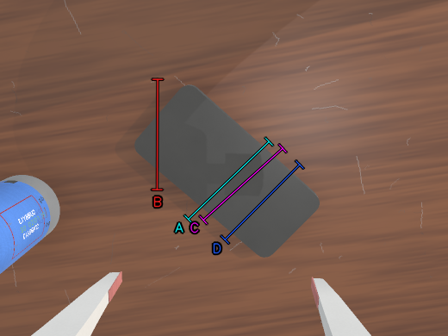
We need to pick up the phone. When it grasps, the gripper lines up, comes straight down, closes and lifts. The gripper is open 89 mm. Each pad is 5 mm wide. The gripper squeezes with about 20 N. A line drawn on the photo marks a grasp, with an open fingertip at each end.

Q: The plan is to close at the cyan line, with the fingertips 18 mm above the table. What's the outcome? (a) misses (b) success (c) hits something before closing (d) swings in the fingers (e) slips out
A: a
